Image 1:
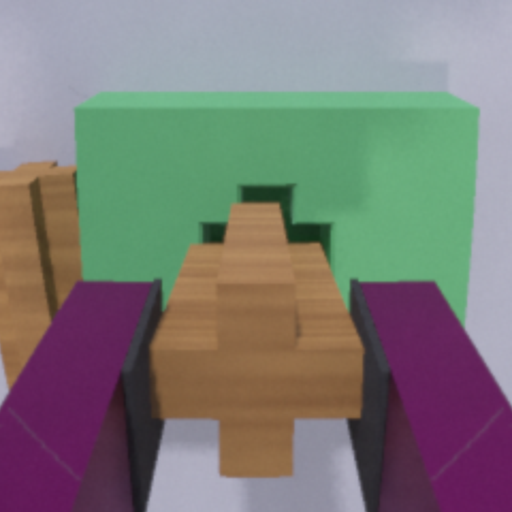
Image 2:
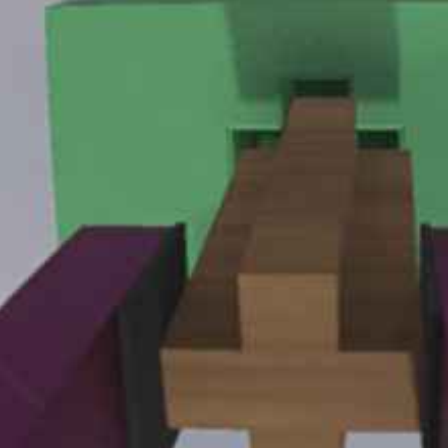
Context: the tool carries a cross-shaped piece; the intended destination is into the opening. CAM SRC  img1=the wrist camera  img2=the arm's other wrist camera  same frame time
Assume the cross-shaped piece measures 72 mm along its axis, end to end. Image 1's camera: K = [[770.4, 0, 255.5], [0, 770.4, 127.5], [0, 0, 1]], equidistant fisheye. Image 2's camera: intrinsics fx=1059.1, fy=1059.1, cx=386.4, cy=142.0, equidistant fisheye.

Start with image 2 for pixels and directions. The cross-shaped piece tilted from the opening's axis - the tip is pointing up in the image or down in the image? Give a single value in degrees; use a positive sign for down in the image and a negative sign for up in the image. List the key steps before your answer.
Tip at (327, 178)
50 mm back along its center line: (305, 306)
If it were straight, that would be at (305, 267)
The difference has a component of 40.5 px down in the image
At about 7.31 px/mm, that's 40.5 / 7.31 = 5.5 mm
Its rear end leans asin(5.5 / 50) = 6° that way, so its tip points up in the image
So: -6
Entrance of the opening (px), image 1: (267, 250)
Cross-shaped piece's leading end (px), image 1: (255, 266)
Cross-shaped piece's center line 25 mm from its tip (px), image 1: (255, 295)
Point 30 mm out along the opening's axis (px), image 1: (269, 296)
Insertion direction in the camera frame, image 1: [0.00, -0.16, 0.99]
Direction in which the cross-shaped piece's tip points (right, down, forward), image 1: [0.00, -0.05, 1.00]
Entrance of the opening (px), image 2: (315, 163)
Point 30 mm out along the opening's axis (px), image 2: (302, 204)
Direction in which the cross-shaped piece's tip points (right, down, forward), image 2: [0.00, -0.30, 0.95]
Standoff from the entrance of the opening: 11.8 mm
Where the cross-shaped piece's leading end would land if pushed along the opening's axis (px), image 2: (330, 163)
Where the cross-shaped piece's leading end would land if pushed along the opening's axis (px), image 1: (255, 250)
